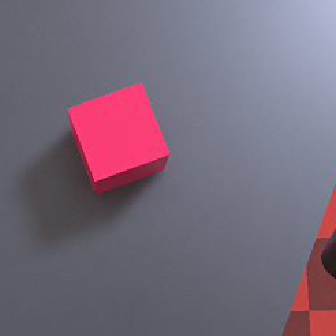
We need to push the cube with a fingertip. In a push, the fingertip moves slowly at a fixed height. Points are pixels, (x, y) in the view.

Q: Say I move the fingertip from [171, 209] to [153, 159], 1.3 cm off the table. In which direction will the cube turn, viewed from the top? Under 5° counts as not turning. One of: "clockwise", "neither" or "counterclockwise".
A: counterclockwise
